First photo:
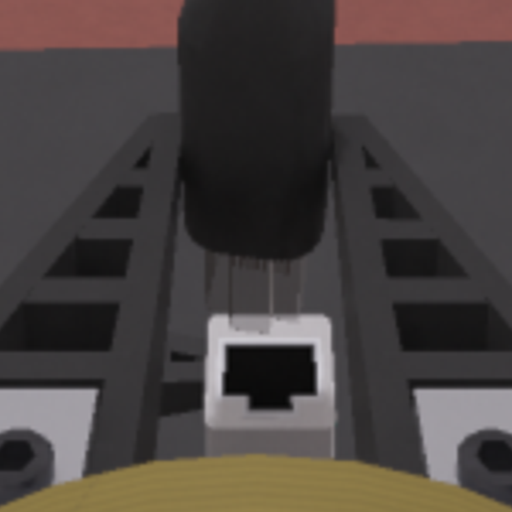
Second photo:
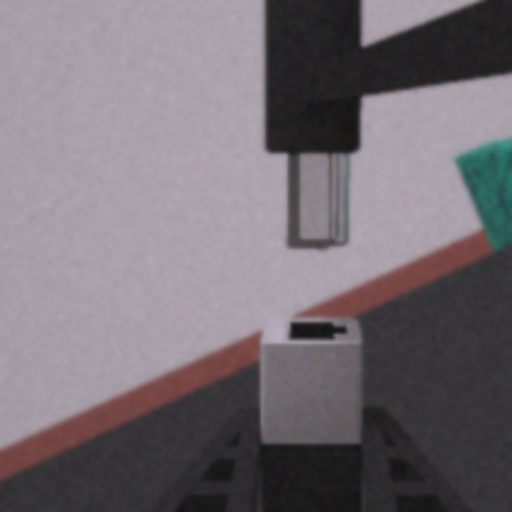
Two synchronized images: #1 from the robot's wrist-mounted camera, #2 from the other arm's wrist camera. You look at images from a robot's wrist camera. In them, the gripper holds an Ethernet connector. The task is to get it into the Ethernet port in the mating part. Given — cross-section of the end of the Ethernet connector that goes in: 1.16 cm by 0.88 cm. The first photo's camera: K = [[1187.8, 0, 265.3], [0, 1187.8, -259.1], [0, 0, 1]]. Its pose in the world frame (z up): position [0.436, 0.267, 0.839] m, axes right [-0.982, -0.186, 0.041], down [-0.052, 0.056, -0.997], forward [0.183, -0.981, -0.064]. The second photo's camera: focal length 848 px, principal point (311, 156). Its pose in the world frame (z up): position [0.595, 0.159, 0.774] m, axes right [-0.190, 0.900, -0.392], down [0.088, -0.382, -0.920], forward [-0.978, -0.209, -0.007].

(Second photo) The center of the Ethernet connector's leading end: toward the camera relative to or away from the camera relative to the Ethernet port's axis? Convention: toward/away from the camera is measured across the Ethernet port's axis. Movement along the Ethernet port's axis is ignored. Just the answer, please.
toward
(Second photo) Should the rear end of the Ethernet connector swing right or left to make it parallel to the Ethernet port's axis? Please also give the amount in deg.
0°
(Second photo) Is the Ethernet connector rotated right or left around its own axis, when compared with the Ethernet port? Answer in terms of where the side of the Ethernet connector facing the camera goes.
left
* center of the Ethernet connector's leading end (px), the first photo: (256, 294)
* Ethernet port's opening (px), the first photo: (269, 369)
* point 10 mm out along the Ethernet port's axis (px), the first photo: (270, 318)
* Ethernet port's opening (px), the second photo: (311, 330)
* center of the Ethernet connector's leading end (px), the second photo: (313, 243)
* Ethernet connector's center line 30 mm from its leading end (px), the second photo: (314, 59)
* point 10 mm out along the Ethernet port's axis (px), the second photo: (311, 270)
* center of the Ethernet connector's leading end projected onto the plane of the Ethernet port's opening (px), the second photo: (313, 333)
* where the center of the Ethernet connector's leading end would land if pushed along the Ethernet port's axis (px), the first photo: (255, 371)
